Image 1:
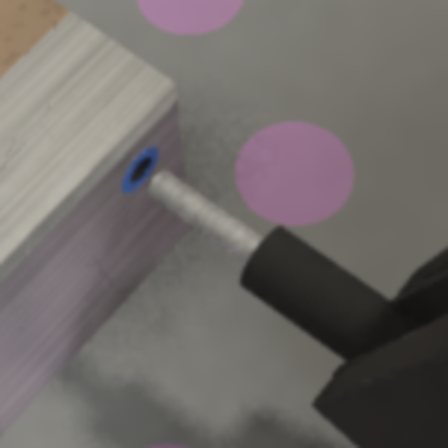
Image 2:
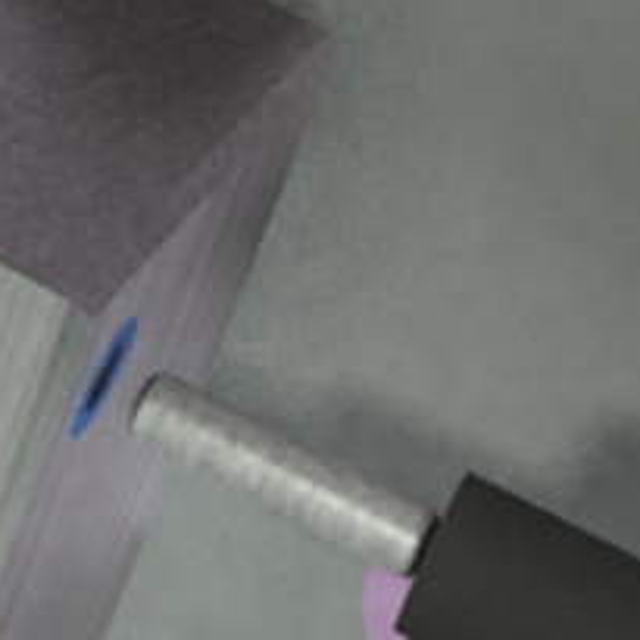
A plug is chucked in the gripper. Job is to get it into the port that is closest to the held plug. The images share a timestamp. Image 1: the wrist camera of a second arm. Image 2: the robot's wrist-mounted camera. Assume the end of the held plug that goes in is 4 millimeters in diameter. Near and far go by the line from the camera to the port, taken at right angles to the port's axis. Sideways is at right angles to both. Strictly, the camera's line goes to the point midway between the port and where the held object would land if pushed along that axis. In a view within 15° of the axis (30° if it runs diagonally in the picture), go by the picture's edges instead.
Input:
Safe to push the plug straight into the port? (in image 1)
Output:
Yes. It's lined up and straight, so slide it straight in.
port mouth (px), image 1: (140, 170)
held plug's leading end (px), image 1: (153, 180)
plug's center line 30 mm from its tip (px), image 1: (338, 310)
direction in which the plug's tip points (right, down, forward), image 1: [-0.78, -0.52, 0.36]
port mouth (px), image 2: (104, 377)
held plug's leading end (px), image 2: (140, 399)
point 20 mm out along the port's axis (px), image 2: (424, 549)
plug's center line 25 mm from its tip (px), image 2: (549, 611)
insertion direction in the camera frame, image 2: [-0.89, -0.41, 0.21]
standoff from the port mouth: 2 mm
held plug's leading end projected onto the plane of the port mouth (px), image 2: (103, 379)
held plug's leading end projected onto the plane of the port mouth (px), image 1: (139, 170)
